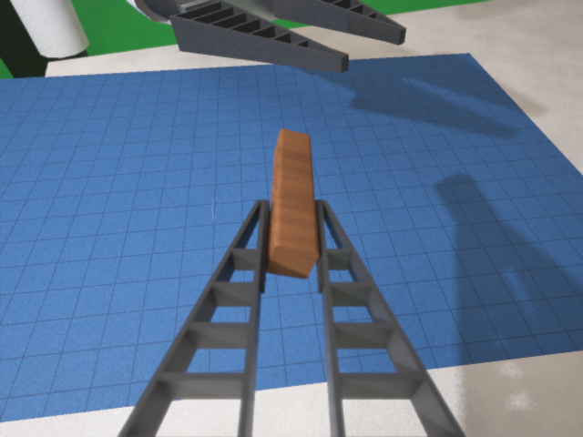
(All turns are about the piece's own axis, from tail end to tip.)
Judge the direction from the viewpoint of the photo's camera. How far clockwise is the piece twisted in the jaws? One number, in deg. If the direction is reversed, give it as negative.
15.0
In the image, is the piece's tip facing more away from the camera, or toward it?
Away
